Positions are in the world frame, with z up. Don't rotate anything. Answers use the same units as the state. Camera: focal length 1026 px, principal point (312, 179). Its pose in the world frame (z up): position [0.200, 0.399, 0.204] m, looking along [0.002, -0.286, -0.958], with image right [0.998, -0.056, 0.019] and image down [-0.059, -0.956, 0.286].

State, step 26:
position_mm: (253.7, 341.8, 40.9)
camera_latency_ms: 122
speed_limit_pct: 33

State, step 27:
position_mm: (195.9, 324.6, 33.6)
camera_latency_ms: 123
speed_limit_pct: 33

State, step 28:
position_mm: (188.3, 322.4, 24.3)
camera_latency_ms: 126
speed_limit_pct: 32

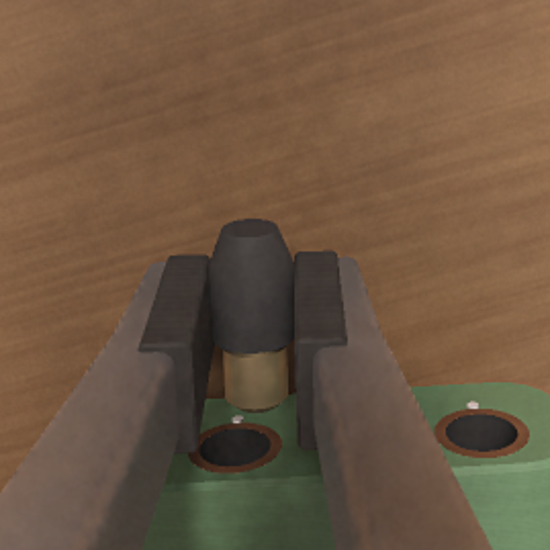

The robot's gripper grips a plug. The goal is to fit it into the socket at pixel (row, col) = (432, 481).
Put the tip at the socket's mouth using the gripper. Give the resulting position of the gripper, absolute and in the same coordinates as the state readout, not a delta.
(228.3, 322.1, 39.4)
